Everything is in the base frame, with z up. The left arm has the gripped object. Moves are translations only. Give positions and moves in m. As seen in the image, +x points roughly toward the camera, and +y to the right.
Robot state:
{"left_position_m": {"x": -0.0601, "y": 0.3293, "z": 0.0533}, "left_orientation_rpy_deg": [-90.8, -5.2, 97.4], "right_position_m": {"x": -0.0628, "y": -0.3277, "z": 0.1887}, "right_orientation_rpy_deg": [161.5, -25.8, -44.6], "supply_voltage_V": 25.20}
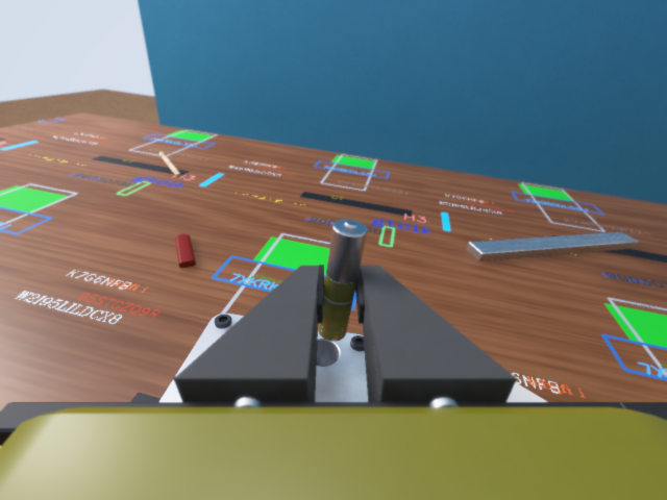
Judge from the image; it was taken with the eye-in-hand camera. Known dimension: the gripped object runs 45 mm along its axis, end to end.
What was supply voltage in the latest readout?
25.20 V
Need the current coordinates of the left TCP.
{"x": -0.0601, "y": 0.3293, "z": 0.0533}
